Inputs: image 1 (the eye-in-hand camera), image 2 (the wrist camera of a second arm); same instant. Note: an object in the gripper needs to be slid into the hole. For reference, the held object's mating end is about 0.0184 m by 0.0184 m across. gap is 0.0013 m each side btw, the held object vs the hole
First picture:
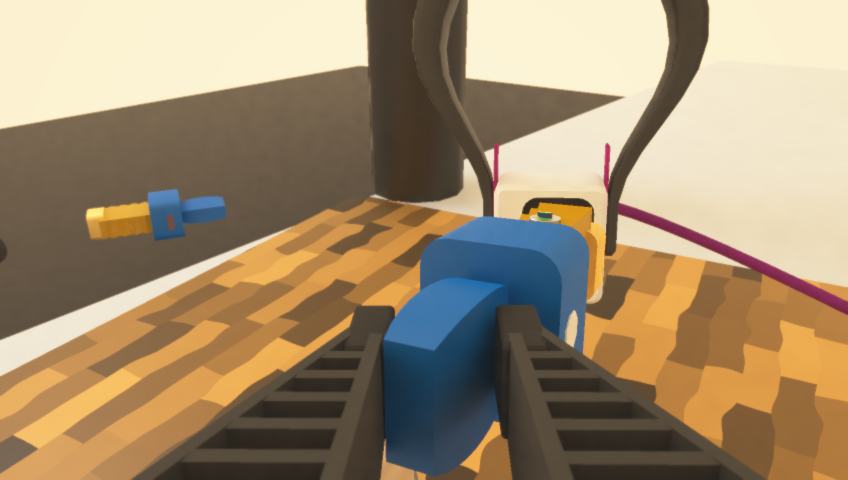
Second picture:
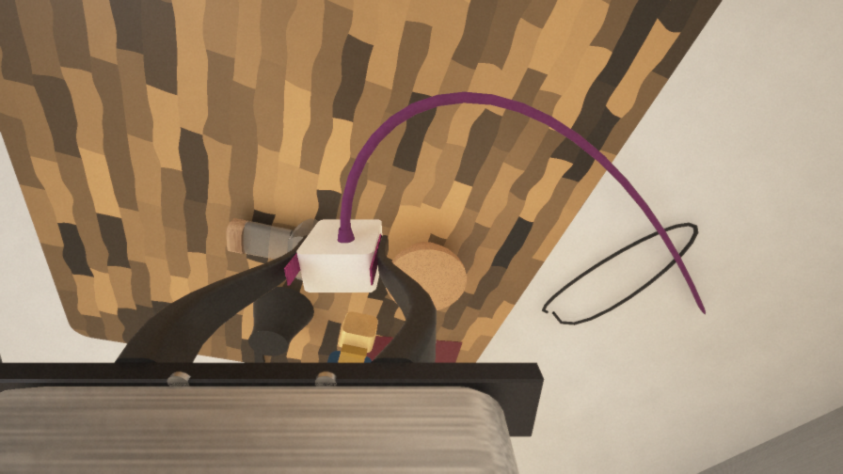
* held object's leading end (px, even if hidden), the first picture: (570, 253)
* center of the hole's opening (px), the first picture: (557, 231)
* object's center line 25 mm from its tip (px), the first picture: (542, 279)
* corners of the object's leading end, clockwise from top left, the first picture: (539, 217), (605, 224), (600, 288), (536, 279)
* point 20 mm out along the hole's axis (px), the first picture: (557, 252)
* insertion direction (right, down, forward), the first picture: [0.19, -0.30, 0.93]
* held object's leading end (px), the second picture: (360, 323)
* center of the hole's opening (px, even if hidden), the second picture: (350, 277)
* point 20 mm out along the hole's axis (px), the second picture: (354, 307)
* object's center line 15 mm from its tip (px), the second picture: (355, 344)
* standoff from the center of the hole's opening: 28.8 mm
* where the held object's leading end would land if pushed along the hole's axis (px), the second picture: (355, 280)
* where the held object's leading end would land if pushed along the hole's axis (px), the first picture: (567, 223)
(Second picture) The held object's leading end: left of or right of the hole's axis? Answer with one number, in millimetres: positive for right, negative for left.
2.4
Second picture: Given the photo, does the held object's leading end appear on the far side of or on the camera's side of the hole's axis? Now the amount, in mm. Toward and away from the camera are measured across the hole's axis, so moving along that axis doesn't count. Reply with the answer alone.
3.4 mm to the camera's side
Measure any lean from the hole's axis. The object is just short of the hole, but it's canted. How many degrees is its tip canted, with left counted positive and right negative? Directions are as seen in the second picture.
-16°
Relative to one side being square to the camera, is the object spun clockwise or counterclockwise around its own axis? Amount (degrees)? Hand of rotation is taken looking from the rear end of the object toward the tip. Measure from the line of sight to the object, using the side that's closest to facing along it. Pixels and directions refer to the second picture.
1° clockwise
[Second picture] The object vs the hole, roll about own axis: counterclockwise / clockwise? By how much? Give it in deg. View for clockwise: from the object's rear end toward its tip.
1° clockwise
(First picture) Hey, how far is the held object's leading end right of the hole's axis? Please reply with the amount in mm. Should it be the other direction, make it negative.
3.3
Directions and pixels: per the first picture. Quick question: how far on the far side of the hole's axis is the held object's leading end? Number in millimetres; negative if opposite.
-2.5
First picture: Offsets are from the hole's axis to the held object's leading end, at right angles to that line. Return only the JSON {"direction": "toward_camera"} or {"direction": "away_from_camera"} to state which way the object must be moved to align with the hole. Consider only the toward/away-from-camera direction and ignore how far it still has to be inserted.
{"direction": "away_from_camera"}
